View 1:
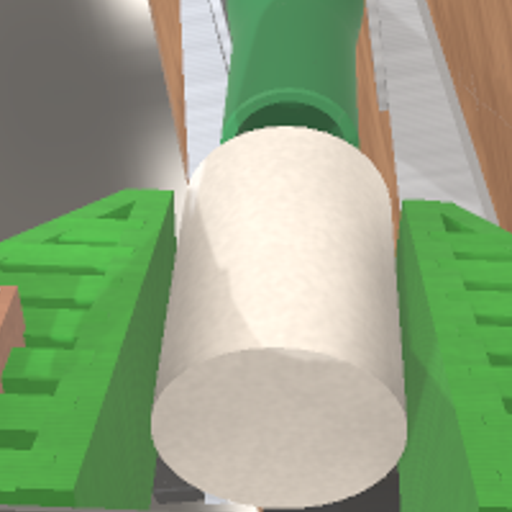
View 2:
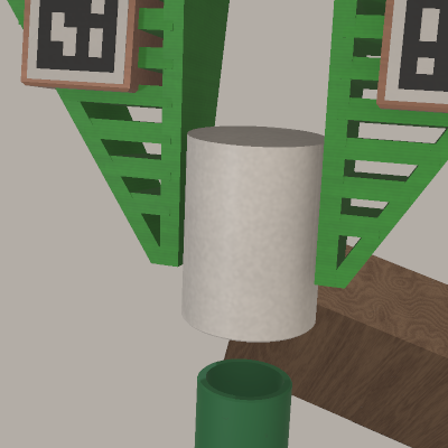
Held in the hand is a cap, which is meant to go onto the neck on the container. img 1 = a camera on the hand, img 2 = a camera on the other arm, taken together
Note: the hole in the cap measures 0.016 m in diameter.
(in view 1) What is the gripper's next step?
It's lined up and straight, so guide it straight on.
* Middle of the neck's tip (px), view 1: (289, 153)
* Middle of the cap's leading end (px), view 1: (287, 215)
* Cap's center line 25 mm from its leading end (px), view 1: (279, 410)
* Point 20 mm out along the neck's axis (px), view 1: (284, 282)
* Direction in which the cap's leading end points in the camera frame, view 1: [0.03, -0.77, 0.64]
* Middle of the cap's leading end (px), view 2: (248, 315)
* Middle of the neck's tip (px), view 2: (244, 378)
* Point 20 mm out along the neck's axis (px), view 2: (251, 255)
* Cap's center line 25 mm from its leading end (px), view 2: (256, 153)
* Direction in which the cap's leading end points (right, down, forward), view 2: [-0.03, 0.97, 0.23]
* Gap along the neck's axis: 10.3 mm
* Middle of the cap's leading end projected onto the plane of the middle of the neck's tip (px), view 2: (244, 378)
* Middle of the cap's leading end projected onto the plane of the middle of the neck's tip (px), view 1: (289, 153)
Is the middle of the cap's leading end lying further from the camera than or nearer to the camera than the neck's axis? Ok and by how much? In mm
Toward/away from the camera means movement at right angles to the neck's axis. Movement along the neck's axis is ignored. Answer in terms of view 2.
0.0 mm
